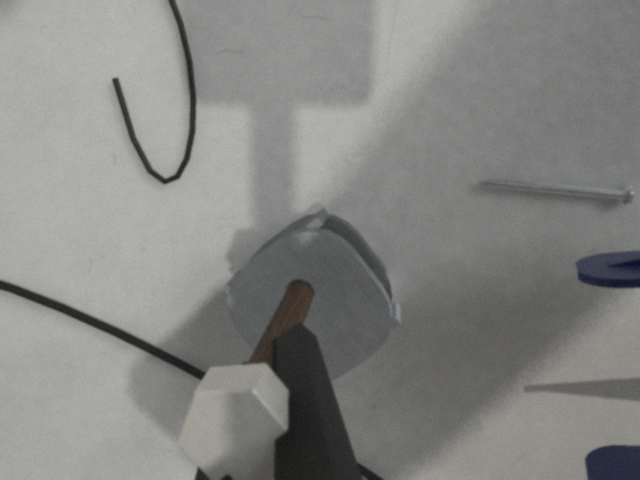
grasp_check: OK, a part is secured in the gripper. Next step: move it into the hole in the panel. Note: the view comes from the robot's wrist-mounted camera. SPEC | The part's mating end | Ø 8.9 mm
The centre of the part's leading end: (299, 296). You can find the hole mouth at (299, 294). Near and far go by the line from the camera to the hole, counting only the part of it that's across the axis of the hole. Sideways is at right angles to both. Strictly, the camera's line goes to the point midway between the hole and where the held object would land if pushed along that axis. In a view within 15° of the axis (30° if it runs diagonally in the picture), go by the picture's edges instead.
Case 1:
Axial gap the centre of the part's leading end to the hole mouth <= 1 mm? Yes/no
no
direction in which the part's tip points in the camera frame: [0.13, -0.26, 0.96]

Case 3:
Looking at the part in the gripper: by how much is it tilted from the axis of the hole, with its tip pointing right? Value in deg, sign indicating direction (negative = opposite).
0
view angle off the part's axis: 23°
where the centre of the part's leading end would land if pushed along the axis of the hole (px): (306, 280)

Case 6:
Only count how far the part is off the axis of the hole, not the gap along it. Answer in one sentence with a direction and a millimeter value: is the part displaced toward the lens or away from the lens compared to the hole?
It is displaced 5.7 mm toward the lens.
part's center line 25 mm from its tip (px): (284, 328)
